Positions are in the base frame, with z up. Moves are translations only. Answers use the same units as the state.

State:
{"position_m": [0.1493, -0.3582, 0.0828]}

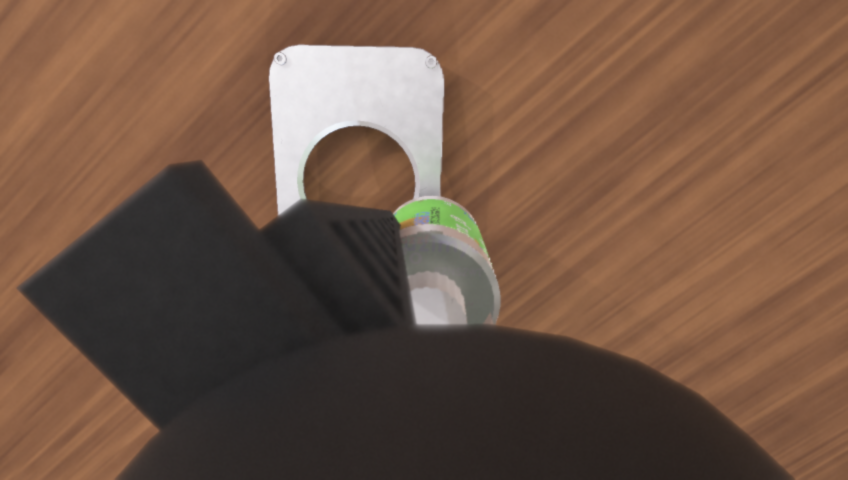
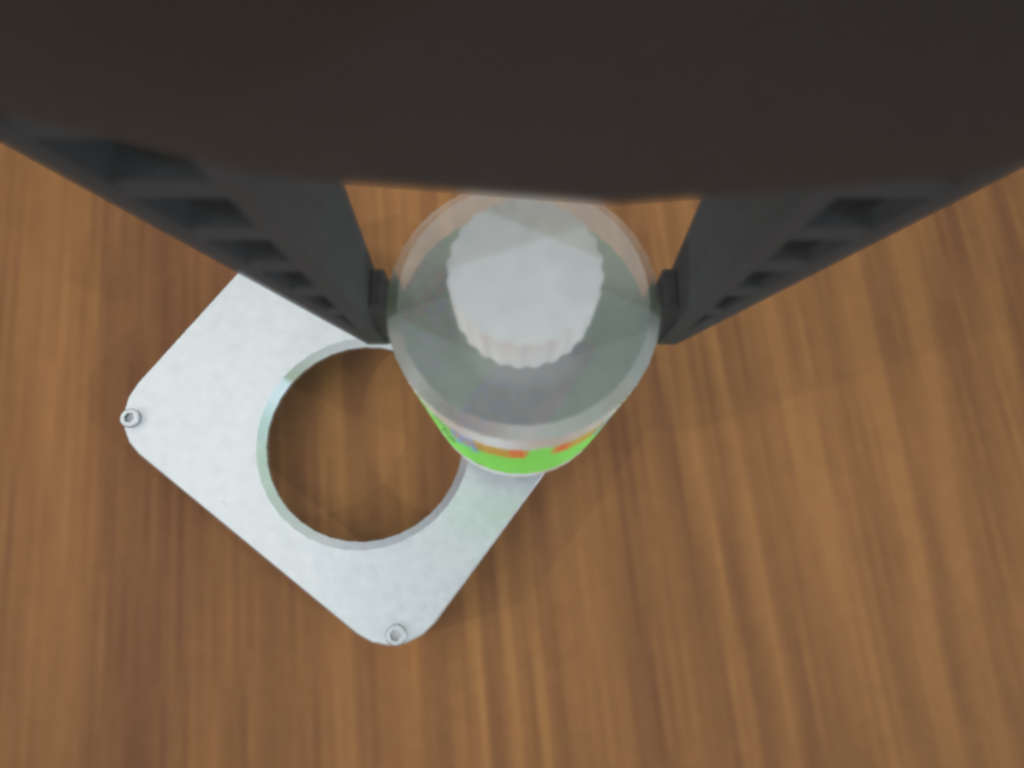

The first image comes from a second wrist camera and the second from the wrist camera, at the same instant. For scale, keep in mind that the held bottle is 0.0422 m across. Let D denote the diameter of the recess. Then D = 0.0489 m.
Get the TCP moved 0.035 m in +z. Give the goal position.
[0.1493, -0.3582, 0.1178]
